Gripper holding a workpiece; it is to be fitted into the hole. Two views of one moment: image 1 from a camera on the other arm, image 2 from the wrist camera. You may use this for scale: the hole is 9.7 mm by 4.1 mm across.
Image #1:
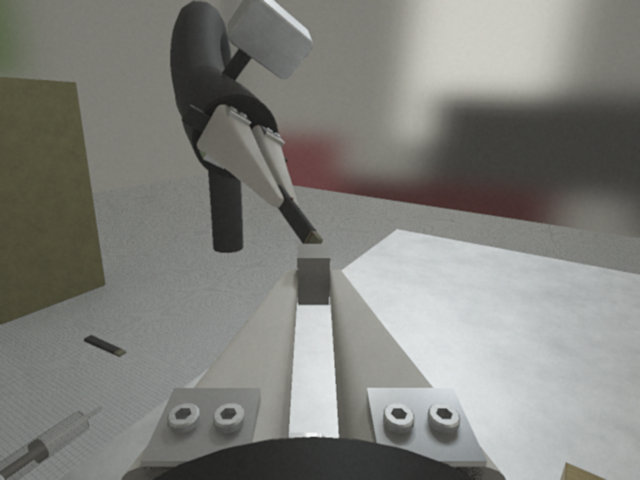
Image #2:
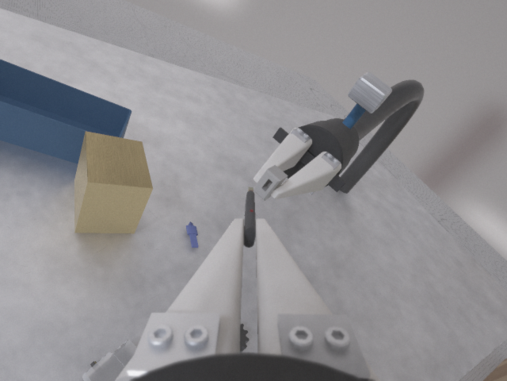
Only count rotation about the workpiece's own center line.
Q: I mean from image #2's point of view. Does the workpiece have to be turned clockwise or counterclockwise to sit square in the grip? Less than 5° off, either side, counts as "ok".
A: counterclockwise
